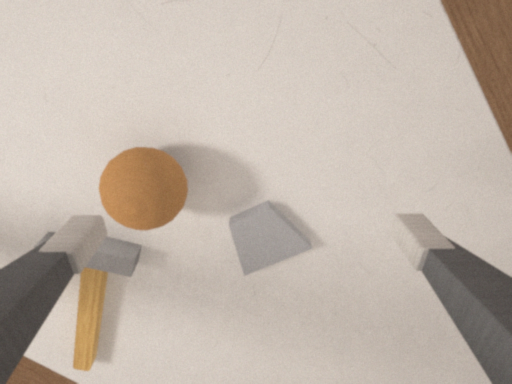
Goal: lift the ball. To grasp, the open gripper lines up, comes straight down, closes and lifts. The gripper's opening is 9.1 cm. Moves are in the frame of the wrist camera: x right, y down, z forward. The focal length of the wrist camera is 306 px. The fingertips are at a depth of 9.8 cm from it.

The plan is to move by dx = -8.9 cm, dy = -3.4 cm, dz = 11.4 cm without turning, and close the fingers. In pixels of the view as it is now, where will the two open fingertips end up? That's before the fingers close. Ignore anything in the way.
(57, 158) and (190, 157)

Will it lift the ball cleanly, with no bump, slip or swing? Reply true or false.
false

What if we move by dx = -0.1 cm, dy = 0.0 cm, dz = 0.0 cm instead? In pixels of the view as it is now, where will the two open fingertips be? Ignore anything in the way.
(101, 224) and (386, 223)

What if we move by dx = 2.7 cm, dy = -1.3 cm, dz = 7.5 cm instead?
(219, 186) and (380, 186)
